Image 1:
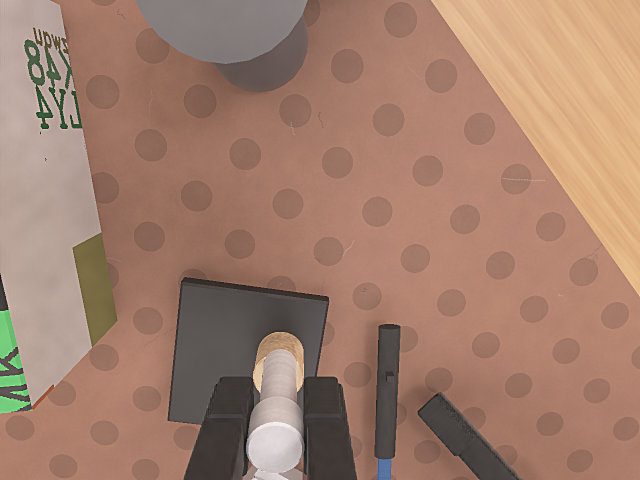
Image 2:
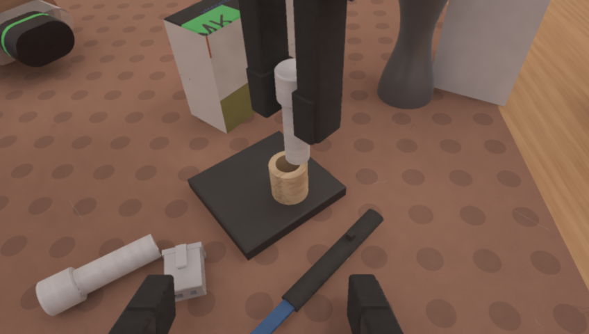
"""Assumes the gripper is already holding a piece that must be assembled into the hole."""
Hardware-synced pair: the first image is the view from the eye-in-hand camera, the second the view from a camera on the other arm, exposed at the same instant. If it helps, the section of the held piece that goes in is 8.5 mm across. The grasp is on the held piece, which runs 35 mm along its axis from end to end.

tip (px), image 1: [280, 364]
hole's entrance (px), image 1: [278, 377]
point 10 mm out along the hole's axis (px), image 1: [276, 398]
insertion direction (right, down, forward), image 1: [-0.04, -0.23, 0.97]
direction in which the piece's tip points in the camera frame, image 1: [-0.05, -0.22, 0.97]
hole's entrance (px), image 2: [287, 163]
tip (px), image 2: [297, 156]
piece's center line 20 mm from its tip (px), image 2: [295, 110]
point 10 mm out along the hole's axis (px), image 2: [286, 141]
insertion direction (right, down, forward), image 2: [0.04, 0.69, 0.72]
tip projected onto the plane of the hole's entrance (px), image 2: [297, 157]
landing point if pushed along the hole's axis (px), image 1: [280, 362]
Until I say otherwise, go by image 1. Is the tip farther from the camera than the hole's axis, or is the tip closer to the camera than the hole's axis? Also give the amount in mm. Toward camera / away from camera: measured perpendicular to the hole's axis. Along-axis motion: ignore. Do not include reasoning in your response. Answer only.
4.3 mm closer
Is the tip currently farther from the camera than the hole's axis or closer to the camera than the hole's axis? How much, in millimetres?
4.3 mm closer
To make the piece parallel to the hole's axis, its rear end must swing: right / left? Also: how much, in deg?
0.8 degrees left
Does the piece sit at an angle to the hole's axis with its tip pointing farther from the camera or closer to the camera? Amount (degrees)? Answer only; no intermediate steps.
0.2 degrees farther
